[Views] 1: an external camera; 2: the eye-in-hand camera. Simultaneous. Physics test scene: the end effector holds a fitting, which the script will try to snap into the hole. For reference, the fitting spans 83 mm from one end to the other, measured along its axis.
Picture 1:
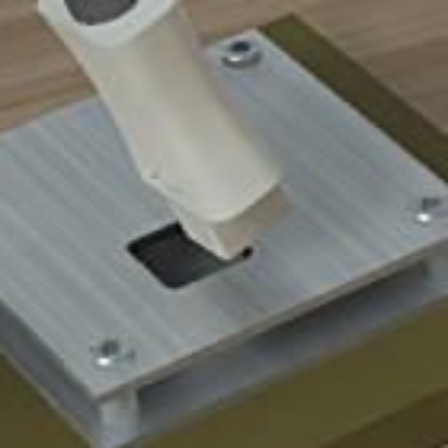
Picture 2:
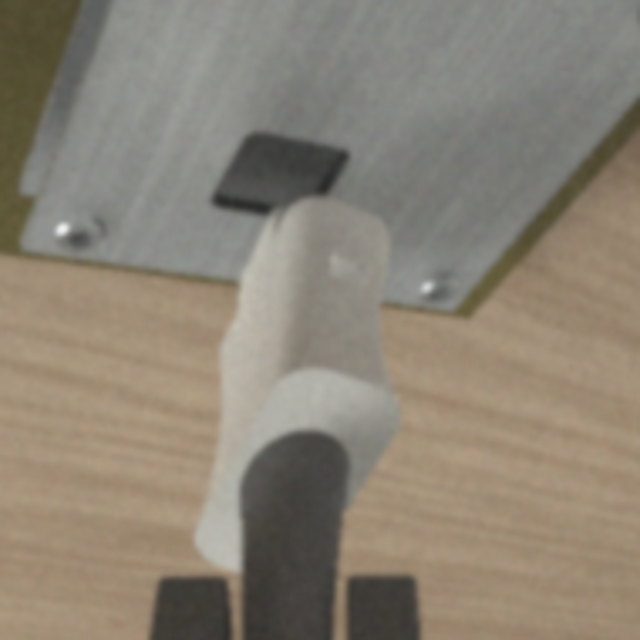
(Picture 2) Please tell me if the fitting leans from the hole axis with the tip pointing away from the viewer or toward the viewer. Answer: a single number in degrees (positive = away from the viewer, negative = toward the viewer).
21
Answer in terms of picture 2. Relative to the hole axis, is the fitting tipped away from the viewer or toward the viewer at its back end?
Toward
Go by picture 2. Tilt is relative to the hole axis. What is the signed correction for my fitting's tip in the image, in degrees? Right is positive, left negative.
-7°
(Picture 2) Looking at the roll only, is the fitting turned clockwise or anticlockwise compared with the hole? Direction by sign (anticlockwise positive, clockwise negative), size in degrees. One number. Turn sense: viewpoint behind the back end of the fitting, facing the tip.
0
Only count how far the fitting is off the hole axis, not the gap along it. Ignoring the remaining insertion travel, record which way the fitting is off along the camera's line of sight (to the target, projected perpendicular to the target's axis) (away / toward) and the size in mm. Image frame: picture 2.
Away, 8.3 mm
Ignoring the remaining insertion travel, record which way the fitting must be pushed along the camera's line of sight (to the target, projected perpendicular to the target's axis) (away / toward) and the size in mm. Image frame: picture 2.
Toward, 8.3 mm
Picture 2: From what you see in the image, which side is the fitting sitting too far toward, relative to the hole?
The right
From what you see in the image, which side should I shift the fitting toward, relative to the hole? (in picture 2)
The left
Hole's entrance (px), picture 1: [188, 249]
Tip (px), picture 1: [242, 224]
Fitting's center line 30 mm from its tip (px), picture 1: [135, 49]
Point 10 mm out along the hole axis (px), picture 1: [180, 188]
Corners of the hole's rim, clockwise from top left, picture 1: [128, 246], [204, 212], [250, 253], [173, 288]
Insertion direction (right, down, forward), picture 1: [0.10, 0.88, 0.46]
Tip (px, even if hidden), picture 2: [303, 258]
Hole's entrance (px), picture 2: [280, 179]
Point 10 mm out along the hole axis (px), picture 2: [292, 246]
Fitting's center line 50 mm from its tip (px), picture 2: [289, 580]
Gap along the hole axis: 0.0056 m
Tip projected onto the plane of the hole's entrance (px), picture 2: [296, 221]
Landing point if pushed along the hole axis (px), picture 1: [246, 258]
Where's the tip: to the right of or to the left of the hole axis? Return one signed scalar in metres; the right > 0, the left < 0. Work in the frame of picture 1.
0.0075
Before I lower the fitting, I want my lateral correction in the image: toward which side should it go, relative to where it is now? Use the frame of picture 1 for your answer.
The left.
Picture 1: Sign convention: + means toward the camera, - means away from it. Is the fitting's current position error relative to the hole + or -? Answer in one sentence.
The error is +.
